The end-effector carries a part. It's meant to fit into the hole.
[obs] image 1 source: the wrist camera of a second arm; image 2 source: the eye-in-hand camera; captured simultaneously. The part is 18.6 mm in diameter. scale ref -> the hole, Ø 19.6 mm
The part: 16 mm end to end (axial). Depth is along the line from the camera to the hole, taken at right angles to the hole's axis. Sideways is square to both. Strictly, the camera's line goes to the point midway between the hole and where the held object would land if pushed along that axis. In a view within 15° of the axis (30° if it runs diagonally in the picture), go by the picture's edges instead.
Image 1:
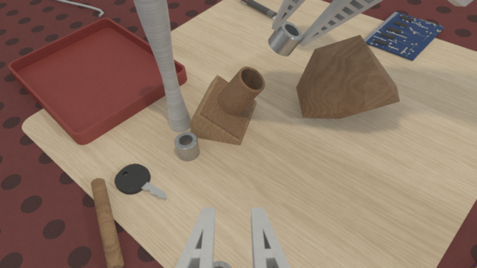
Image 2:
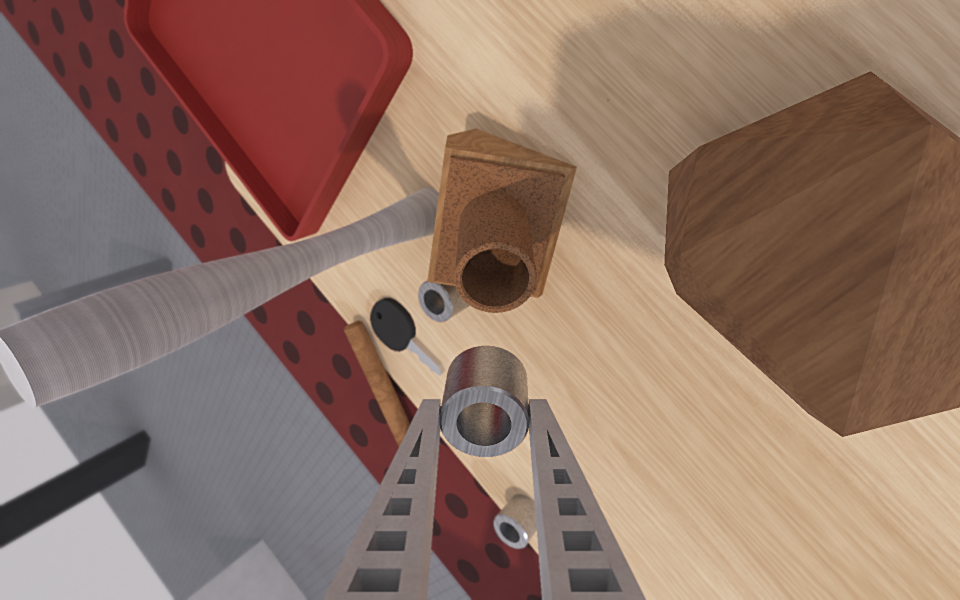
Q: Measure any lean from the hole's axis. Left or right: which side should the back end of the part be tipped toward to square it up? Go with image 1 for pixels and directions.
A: Right
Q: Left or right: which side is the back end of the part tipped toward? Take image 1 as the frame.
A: Left
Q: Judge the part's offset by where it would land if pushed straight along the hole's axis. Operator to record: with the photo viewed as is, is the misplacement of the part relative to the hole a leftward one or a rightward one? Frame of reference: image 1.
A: Leftward
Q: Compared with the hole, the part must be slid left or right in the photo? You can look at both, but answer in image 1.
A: Right
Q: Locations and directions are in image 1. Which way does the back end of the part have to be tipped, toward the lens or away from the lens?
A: Toward the lens
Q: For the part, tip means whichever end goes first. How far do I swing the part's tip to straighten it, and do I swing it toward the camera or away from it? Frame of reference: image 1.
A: 5°, away from the camera
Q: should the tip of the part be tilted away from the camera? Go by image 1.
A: yes
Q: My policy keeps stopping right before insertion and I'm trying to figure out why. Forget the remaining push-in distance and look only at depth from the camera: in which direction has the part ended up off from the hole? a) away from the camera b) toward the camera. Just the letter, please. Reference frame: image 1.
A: b
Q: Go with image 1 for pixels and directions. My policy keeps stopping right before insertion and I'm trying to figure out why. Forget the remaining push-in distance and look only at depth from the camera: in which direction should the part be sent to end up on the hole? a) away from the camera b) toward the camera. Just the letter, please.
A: a
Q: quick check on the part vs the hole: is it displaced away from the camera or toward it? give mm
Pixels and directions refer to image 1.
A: toward the camera, 3.1 mm
